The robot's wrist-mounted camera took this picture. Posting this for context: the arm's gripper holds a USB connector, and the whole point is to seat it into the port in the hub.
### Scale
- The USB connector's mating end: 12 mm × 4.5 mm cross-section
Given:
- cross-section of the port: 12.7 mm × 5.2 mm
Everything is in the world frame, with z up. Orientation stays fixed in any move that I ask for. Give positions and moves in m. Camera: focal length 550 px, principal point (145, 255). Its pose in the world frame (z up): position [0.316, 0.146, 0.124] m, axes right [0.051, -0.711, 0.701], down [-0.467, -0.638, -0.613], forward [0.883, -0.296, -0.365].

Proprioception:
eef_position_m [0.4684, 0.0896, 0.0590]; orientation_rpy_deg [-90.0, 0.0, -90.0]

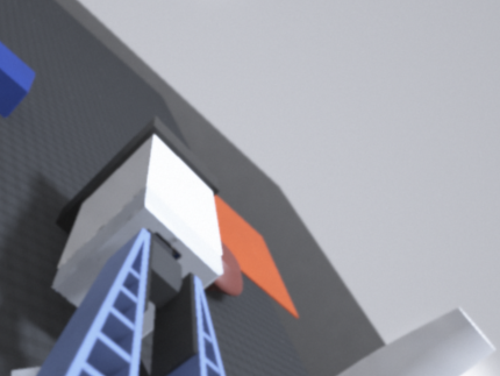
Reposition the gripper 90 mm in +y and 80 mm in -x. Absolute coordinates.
[0.3884, 0.1796, 0.0590]

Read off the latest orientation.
[-90.0, 0.0, -90.0]

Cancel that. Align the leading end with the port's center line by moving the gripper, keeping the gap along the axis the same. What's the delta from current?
[0.0000, -0.0041, -0.0003]
